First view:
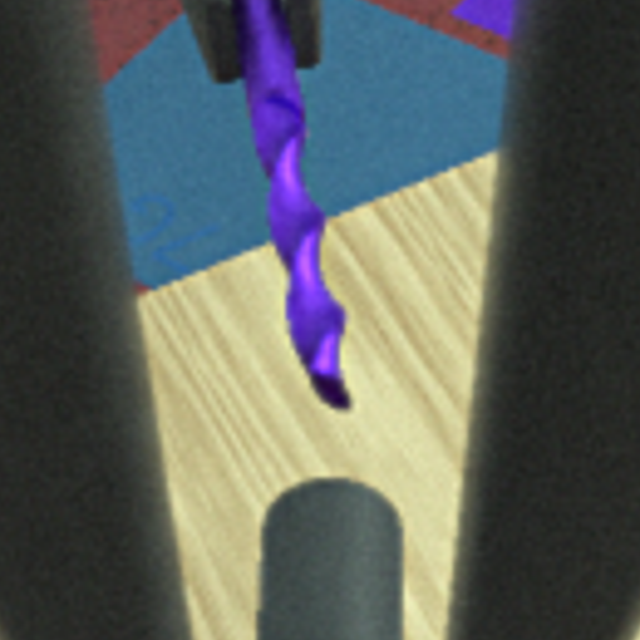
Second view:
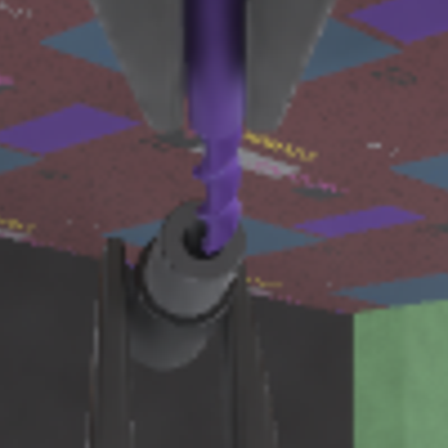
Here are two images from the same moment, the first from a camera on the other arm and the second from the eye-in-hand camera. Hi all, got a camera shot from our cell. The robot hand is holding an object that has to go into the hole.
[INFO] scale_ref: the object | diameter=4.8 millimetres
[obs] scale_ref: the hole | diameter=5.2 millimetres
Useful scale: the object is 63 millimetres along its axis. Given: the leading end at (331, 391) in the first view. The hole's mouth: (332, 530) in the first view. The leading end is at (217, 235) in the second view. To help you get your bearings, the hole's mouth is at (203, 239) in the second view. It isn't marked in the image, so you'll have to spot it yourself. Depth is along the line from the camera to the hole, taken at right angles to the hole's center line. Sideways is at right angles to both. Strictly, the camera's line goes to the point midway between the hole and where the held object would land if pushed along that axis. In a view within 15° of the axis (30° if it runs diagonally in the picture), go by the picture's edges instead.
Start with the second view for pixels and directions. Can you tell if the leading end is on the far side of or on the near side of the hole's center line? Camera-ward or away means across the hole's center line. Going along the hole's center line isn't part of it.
near side
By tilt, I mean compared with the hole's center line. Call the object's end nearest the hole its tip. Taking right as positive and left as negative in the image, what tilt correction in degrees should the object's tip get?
-8.1°
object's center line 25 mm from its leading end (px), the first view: (291, 188)
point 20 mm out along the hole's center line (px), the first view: (336, 347)
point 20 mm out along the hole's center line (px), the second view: (229, 185)
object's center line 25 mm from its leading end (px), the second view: (216, 155)
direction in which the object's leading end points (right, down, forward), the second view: [-0.01, 0.28, 0.96]
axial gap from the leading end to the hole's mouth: 11.4 mm
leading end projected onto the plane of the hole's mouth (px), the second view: (203, 262)
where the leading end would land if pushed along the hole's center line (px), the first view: (328, 500)
